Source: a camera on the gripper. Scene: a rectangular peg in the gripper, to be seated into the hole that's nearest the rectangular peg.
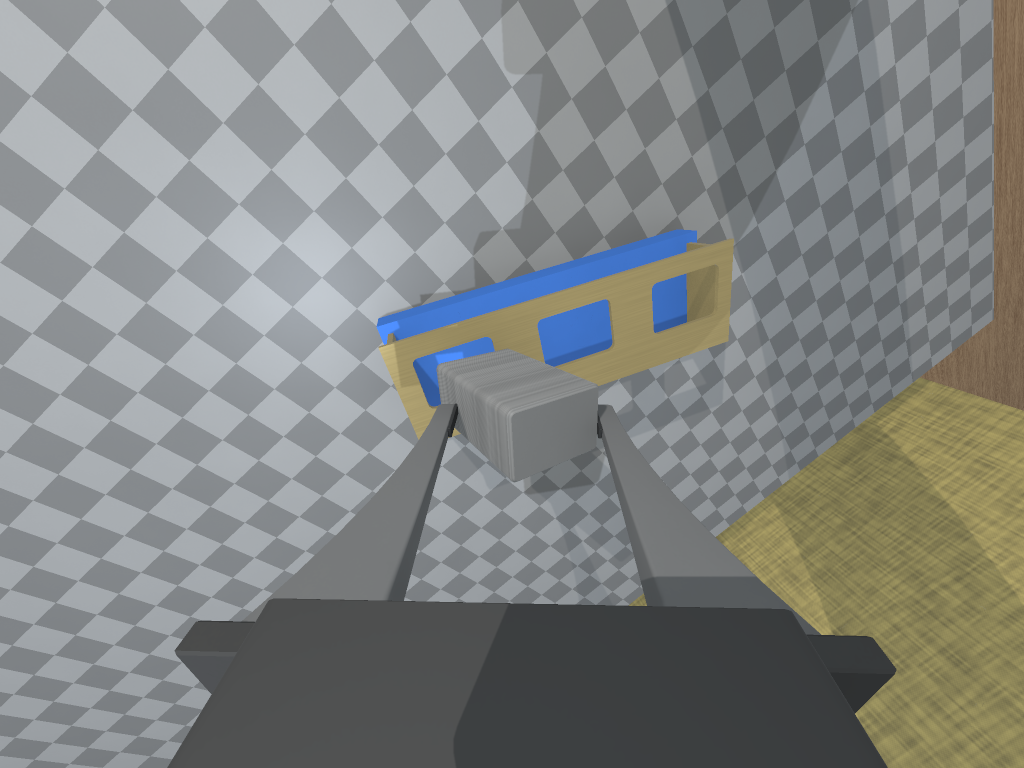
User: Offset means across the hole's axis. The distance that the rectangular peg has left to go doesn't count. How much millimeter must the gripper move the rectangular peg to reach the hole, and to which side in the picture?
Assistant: 6 mm to the left

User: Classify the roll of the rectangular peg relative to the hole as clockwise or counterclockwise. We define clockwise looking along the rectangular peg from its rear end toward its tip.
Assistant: clockwise

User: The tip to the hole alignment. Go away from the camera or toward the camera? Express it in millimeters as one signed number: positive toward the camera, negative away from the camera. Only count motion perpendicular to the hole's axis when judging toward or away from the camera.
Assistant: 2

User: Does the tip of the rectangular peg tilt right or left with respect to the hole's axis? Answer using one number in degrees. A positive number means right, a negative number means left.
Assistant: -18
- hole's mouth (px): (460, 373)
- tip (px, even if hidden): (477, 382)
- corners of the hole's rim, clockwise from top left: (410, 360), (491, 335), (504, 385), (430, 410)
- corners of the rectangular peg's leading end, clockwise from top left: (437, 365), (508, 349), (511, 397), (444, 416)
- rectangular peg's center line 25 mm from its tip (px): (503, 398)
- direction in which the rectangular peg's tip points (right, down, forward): [-0.53, -0.30, 0.80]
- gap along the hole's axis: 12 mm
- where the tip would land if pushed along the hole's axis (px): (472, 372)
